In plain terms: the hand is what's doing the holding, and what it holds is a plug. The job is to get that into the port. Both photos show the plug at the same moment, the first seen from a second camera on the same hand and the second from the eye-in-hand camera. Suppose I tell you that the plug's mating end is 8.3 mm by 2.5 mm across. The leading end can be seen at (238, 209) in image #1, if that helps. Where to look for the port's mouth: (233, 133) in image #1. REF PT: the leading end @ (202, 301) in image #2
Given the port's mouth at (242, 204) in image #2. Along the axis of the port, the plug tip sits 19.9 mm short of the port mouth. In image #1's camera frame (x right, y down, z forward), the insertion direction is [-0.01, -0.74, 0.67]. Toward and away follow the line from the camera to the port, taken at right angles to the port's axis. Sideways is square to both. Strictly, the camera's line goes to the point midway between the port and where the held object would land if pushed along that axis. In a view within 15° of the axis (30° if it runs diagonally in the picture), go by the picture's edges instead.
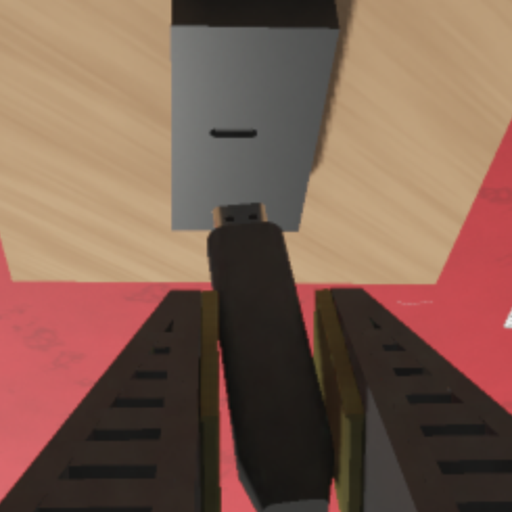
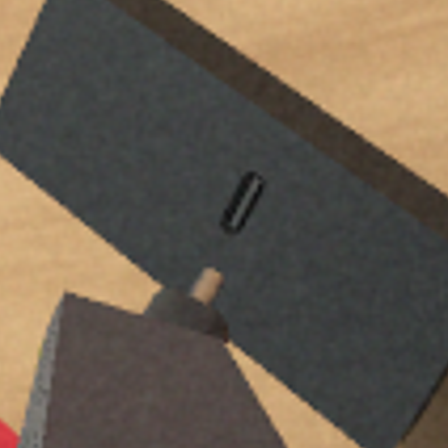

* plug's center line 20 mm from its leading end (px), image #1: (257, 309)
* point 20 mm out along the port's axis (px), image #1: (236, 230)
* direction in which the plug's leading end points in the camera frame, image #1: [-0.11, -0.56, 0.82]
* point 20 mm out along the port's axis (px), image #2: (152, 262)
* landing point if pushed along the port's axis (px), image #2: (287, 238)
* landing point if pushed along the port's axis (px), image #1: (235, 111)
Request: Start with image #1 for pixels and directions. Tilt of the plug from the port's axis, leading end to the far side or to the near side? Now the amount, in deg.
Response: 13 degrees to the far side
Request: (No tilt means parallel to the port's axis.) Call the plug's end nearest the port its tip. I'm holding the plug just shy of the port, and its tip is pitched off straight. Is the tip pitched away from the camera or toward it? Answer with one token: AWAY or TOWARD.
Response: AWAY
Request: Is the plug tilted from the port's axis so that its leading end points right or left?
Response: left
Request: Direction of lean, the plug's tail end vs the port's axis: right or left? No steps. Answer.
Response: right
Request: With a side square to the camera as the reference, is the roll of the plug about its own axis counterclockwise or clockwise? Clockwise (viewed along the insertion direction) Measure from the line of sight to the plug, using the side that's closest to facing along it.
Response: clockwise
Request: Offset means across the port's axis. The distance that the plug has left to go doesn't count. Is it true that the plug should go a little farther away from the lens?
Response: Yes
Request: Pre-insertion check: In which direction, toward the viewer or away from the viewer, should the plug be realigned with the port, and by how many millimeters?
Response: Away from the viewer, 6.2 mm
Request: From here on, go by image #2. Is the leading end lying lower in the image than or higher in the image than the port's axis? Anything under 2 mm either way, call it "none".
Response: lower
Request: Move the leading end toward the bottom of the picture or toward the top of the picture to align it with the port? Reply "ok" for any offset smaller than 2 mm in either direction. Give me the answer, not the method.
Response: up
